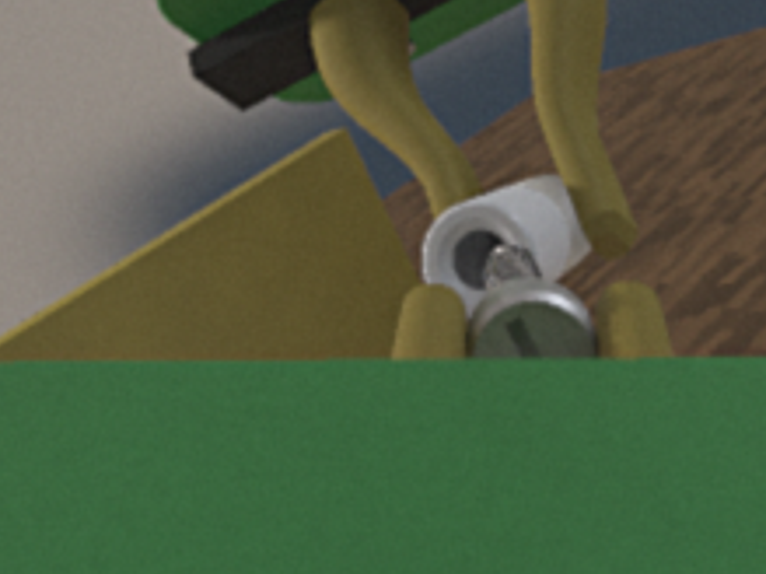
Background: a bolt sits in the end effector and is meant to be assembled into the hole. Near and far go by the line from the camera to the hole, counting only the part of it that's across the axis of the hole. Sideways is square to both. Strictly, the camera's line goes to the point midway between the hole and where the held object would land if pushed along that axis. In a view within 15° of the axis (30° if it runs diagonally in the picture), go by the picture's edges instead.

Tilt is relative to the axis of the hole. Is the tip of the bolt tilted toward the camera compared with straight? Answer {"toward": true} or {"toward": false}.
{"toward": false}
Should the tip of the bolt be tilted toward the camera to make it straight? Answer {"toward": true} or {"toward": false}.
{"toward": true}
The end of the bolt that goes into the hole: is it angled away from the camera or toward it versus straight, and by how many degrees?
Away from the camera, 11°
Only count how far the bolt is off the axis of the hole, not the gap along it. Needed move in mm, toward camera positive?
-4.4 mm
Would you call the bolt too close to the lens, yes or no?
Yes
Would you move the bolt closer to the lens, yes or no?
No
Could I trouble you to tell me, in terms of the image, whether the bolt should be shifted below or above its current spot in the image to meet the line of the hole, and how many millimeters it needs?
Above, 2.6 mm
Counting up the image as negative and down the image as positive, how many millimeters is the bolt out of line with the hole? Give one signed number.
+2.6 mm
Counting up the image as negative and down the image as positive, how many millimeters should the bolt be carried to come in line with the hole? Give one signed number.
-2.6 mm
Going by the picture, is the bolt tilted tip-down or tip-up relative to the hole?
tip-up
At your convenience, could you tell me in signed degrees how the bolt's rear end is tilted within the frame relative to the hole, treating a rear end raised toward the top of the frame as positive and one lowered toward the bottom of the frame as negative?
-12°
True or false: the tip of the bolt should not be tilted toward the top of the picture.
True
